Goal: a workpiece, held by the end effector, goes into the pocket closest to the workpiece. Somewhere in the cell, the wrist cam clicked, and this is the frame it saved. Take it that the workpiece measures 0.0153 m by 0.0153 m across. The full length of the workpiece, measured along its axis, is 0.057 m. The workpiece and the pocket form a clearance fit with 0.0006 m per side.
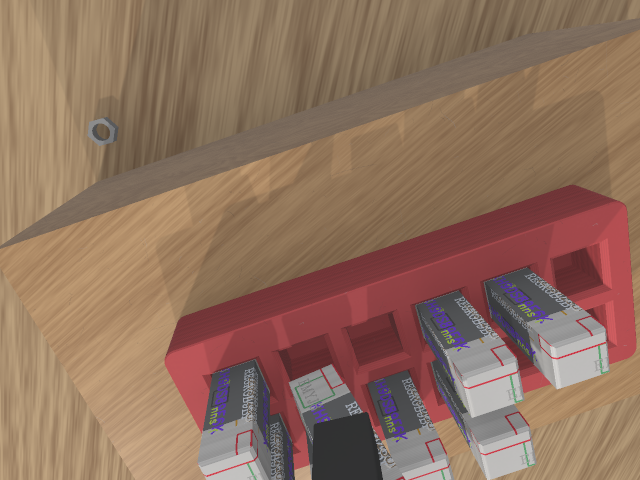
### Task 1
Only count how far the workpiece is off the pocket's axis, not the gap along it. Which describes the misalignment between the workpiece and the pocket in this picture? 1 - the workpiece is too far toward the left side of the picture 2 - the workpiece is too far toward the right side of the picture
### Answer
2
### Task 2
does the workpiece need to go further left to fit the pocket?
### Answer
yes
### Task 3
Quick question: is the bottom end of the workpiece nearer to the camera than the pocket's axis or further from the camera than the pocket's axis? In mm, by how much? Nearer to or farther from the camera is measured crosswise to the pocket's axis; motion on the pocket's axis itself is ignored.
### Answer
3 mm further
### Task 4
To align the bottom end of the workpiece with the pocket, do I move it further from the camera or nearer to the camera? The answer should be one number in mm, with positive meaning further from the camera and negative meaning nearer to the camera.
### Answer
-3
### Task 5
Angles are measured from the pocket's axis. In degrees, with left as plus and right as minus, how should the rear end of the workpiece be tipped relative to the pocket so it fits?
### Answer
+11.4°
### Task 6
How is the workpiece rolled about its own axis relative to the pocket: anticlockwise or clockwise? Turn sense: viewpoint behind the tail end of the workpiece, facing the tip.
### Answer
Clockwise
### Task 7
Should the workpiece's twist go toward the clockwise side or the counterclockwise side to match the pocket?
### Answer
counterclockwise
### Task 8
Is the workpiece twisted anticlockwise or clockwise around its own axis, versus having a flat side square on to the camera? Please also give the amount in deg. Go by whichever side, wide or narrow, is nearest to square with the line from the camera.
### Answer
7.4° clockwise
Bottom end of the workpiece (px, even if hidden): [316, 390]
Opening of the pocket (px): [308, 365]
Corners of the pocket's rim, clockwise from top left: [278, 354], [324, 338], [338, 377], [293, 392]
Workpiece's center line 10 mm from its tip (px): [325, 408]
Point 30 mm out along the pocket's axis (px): [318, 428]
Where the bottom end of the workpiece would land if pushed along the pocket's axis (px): [313, 373]
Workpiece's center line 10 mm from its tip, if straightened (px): [319, 410]
